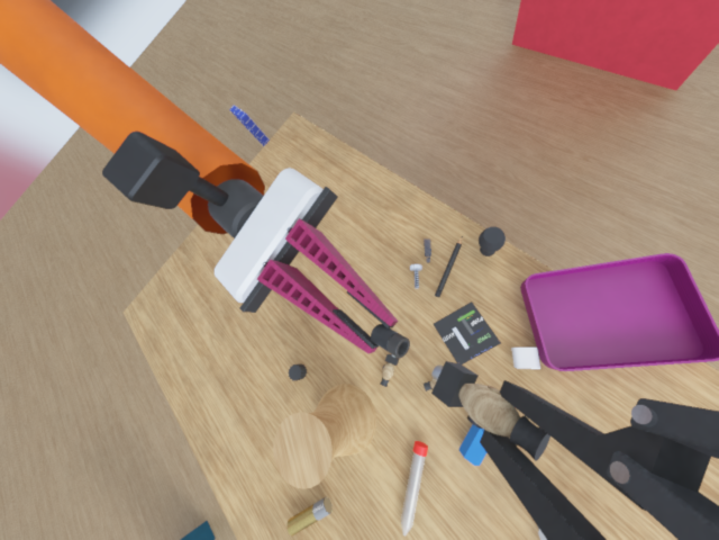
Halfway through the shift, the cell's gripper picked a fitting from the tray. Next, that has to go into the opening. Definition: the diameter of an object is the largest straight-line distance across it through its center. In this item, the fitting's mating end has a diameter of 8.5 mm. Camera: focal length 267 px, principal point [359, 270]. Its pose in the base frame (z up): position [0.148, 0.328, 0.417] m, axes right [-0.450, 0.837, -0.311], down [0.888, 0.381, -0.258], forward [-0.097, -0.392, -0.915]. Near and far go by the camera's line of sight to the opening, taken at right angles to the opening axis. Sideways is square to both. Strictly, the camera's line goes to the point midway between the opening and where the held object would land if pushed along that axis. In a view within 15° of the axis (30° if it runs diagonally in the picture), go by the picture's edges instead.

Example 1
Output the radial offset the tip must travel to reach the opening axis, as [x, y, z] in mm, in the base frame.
[-0.9, 1.5, -3.4]

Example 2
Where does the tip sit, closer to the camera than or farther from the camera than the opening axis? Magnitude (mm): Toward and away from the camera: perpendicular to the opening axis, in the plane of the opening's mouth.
closer, 4 mm

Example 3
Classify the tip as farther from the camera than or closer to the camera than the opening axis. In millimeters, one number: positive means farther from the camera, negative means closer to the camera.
-4

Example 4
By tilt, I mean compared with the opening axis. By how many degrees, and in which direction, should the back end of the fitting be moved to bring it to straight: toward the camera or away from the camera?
5.2°, away from the camera

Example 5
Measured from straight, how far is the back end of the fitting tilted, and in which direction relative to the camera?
5.2°, toward the camera

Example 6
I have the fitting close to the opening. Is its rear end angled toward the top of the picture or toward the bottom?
Bottom

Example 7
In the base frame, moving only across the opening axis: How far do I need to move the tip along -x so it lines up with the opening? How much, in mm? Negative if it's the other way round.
1

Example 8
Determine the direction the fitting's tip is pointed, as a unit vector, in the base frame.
[-0.05, -0.87, -0.48]
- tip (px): [436, 371]
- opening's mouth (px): [403, 348]
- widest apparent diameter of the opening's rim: 15 px
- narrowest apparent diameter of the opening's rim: 8 px
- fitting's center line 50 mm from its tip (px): [534, 440]
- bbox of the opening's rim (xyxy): [398, 341, 408, 355]
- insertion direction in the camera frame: [-0.65, -0.25, 0.72]
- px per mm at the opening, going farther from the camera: 0.8
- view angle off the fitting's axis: 61.5°
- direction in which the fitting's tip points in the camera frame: [-0.56, -0.26, 0.79]
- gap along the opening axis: 27 mm
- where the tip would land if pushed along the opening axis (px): [399, 348]
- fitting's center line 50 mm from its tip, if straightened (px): [539, 434]
